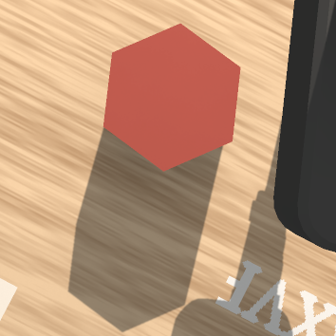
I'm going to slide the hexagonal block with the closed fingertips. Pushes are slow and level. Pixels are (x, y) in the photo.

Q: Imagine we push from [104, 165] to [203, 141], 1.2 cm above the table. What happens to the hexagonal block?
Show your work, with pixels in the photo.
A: In the photo, it goes mostly right.
The center of mass is at [171, 102].
The push's line passes below the center of mass.
Pushing right, below the center of mass, turns it counterclockwise.
Answer: It slides, and turns counterclockwise by about 30° (seen from above).
